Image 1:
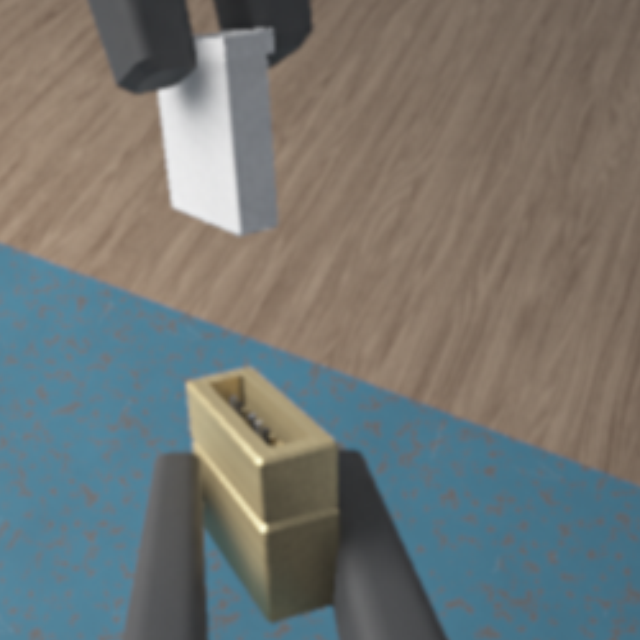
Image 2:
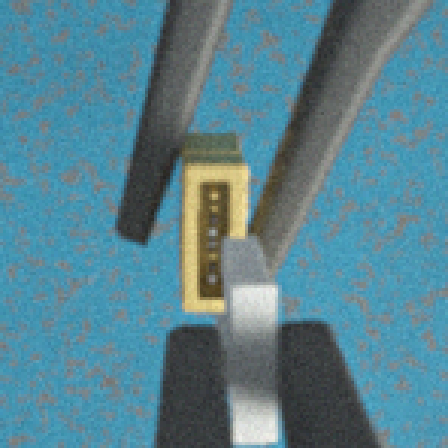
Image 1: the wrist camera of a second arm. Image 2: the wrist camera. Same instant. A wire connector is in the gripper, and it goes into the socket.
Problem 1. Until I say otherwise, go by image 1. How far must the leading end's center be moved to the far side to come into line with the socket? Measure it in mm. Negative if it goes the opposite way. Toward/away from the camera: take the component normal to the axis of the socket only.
1
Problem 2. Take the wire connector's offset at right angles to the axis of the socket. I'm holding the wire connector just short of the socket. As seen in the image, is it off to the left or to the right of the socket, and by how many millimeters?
To the left, 2 mm
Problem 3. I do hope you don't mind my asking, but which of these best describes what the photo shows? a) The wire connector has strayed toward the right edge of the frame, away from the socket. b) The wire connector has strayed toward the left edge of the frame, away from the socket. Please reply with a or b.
b
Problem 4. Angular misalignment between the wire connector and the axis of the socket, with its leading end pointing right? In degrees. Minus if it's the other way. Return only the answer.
1
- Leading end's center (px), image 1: [221, 217]
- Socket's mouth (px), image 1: [254, 408]
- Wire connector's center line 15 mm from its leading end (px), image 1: [207, 73]
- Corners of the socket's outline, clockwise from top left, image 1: [206, 383], [242, 374], [311, 437], [269, 448]
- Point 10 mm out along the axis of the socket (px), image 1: [250, 333]
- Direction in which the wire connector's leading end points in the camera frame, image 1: [0.15, 0.90, 0.41]
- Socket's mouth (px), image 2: [213, 241]
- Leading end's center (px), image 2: [240, 302]
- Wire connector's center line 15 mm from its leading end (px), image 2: [251, 353]
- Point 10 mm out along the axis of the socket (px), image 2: [217, 263]
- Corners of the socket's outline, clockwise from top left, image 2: [198, 180], [232, 180], [228, 299], [195, 299]
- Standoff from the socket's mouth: 24 mm
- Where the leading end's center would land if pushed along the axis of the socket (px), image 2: [228, 243]
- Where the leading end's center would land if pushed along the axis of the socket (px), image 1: [236, 411]
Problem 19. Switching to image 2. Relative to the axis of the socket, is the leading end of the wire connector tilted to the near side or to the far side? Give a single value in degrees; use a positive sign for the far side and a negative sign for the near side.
-1
